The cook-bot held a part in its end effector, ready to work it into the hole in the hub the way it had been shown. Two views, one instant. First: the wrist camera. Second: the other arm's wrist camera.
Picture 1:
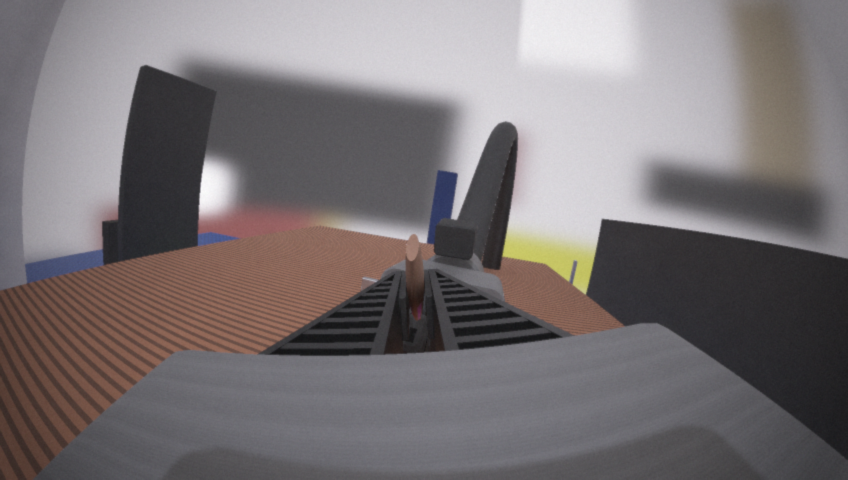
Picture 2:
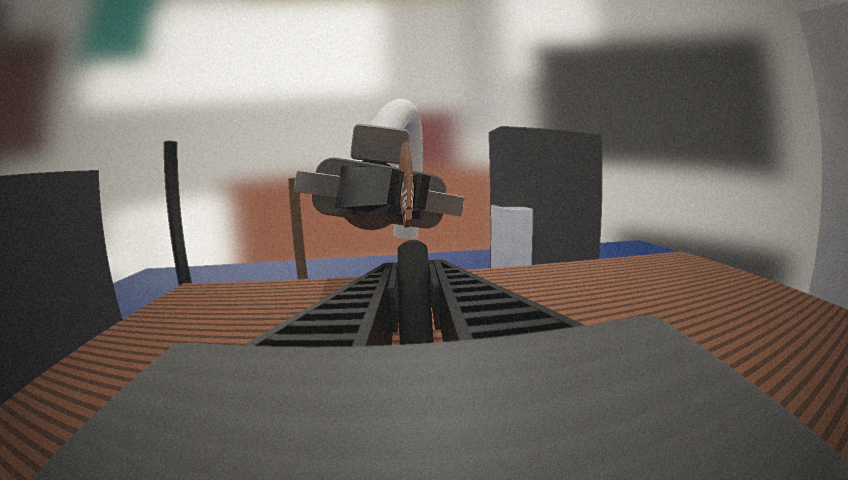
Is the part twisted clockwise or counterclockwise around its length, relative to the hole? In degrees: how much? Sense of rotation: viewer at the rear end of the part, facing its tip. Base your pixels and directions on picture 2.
12.1° counterclockwise

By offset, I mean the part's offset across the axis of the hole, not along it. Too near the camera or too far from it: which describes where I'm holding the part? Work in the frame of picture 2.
Too near the camera.

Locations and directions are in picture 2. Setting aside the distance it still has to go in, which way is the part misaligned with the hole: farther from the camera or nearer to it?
Nearer

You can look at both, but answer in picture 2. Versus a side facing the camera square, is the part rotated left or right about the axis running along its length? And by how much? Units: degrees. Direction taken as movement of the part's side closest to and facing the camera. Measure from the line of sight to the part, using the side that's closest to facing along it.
Hard to tell from this view: probably between 1.0° right and 30.0° right. I'd look again from closer, or from another side.

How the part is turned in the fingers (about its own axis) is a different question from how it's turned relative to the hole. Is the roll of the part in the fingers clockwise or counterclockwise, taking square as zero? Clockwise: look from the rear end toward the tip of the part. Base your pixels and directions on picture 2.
clockwise

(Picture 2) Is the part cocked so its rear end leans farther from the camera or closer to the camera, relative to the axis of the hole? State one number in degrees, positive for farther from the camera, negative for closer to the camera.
6.4

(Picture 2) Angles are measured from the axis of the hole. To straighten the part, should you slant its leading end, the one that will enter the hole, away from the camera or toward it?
away

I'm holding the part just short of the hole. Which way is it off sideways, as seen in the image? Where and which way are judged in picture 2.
Left.

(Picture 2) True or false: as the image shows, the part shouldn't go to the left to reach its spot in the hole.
True

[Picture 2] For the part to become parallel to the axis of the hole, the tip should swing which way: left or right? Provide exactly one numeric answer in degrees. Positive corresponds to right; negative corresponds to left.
-0.8

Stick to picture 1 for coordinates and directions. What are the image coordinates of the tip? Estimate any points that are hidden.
(418, 313)

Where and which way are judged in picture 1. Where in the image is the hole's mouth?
(411, 334)

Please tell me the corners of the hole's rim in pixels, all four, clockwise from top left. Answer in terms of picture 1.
(409, 327), (417, 328), (412, 343), (404, 341)

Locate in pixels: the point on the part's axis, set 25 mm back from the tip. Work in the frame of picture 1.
(415, 286)

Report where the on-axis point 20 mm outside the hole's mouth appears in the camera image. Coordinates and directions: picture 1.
(409, 313)

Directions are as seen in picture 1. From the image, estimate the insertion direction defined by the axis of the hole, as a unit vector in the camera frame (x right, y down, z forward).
[0.01, 0.67, 0.74]

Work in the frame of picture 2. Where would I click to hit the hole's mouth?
(414, 253)

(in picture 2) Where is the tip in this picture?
(407, 223)

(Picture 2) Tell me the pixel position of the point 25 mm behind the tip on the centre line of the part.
(405, 183)

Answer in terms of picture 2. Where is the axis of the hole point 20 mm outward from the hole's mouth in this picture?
(412, 214)

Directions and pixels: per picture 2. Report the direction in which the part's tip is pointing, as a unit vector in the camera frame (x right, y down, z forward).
[0.07, 0.83, -0.56]

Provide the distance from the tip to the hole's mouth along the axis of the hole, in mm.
11.6

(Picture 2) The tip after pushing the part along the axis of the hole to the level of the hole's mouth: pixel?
(408, 247)

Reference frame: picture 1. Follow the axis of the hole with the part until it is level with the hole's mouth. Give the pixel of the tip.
(418, 325)

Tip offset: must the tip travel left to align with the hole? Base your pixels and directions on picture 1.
yes

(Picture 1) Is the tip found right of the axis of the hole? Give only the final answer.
yes

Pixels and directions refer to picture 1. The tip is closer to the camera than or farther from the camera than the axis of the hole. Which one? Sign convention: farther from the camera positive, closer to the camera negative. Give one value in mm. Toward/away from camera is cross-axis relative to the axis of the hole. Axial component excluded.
4.7

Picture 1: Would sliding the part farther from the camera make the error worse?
Yes
